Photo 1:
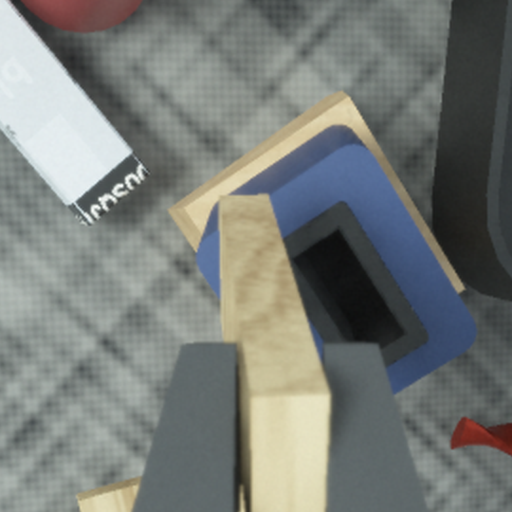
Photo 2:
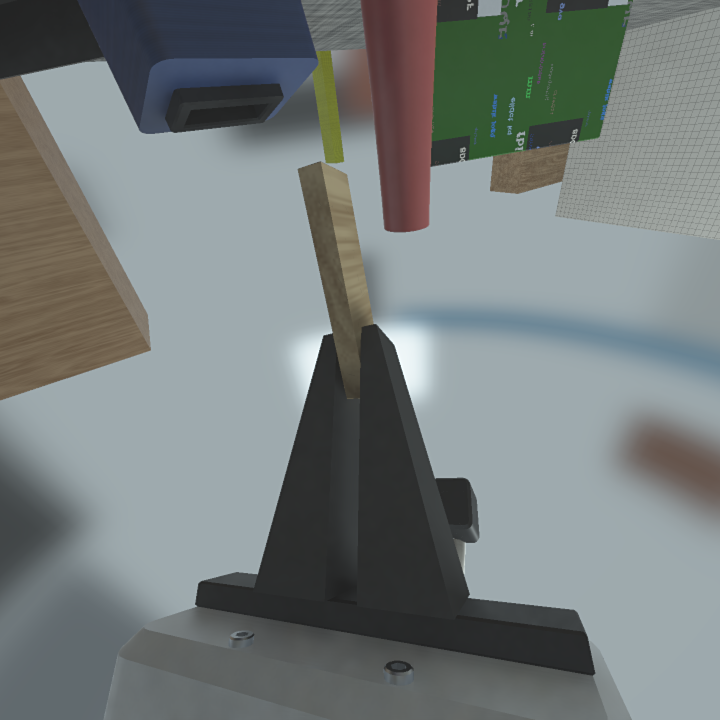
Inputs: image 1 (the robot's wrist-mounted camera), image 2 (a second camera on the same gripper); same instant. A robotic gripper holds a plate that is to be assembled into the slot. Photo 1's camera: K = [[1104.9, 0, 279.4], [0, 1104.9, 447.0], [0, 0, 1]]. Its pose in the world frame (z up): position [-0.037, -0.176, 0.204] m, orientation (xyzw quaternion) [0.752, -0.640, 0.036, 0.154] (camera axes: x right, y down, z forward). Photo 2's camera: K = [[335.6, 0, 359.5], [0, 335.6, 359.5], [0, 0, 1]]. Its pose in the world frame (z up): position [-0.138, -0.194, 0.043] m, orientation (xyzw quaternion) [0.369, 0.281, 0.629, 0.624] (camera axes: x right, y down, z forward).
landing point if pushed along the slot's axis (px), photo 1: [246, 237]
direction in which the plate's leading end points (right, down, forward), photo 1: [-0.09, -0.47, 0.88]
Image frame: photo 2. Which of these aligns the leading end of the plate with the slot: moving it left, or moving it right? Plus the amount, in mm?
18.6 mm left
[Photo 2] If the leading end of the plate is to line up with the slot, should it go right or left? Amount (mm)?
18.6 mm left
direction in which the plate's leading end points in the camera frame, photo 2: [-0.18, -0.94, -0.27]
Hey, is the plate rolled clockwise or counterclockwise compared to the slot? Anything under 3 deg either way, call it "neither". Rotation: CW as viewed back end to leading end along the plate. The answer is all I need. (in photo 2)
clockwise
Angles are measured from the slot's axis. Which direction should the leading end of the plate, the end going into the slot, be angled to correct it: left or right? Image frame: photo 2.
left
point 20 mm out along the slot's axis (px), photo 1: [359, 329]
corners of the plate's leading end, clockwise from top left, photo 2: [297, 168], [320, 160], [346, 173], [326, 179]
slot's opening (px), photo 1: [349, 297]
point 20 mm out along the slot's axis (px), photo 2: [261, 200]
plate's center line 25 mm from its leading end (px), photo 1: [257, 326]
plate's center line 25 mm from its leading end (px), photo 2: [342, 264]
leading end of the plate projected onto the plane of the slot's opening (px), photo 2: [299, 94]
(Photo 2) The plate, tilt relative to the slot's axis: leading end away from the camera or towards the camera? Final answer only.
away
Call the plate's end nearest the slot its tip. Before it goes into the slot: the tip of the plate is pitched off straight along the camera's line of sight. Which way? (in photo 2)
Away from the lens
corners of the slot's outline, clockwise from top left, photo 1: [292, 259], [338, 229], [405, 335], [360, 363]
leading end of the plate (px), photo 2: [324, 171]
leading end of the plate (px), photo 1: [244, 259]
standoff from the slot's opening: 18.0 mm
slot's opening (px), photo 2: [228, 115]
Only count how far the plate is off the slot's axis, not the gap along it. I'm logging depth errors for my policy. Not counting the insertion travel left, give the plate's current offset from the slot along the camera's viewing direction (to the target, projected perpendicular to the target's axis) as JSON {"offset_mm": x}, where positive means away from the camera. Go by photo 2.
{"offset_mm": 1.6}
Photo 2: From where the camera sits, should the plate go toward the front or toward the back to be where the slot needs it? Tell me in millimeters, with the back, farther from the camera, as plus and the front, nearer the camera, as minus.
-1.6 mm
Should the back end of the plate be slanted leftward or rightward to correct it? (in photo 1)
It should be slanted leftward.
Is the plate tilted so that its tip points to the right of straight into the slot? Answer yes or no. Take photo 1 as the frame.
no
